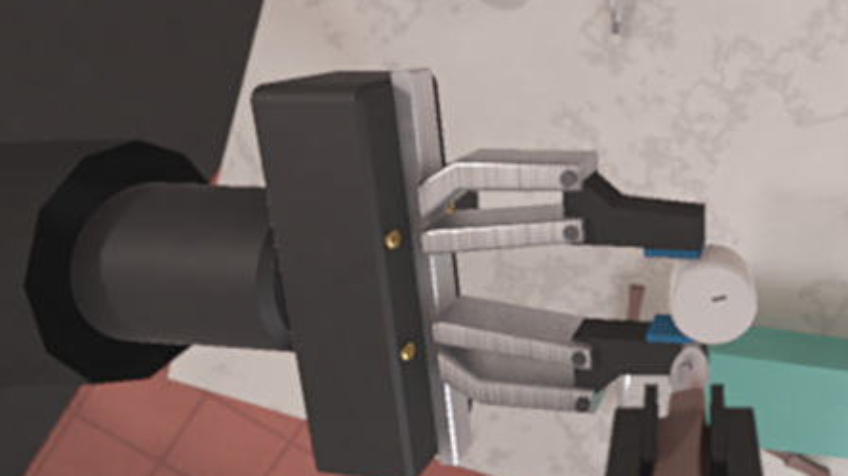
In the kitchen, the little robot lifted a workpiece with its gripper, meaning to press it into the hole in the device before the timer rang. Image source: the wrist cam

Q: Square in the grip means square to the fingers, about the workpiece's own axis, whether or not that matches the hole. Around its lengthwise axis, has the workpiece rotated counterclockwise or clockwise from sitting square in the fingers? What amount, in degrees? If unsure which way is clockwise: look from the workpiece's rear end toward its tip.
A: Can't tell exactly from this view: somewhere between 4° clockwise and 29° counterclockwise. I'd look again from closer, or from another side.

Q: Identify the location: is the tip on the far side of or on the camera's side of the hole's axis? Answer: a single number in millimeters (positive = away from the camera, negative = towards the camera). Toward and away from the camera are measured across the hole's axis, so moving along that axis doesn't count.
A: 0.7

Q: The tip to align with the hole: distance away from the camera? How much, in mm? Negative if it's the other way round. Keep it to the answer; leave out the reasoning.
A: -0.7

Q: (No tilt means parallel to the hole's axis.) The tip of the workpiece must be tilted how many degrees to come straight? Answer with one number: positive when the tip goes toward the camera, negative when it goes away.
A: +7°

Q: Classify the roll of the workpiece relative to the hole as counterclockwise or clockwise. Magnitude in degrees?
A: Can't tell exactly from this view: probably between 19° clockwise and 14° counterclockwise. I'd look again from closer, or from another side.

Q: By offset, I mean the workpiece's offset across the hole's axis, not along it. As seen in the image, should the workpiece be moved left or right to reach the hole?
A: Right

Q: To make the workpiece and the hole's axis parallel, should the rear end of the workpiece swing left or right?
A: Right

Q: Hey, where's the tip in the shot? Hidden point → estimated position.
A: (691, 344)

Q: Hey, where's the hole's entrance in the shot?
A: (719, 298)

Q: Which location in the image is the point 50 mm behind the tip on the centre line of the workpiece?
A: (683, 451)

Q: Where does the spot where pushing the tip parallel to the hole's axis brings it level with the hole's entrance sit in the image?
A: (690, 303)

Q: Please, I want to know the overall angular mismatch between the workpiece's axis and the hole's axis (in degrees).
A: 7°

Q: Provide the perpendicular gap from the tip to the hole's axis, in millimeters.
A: 7.7 mm
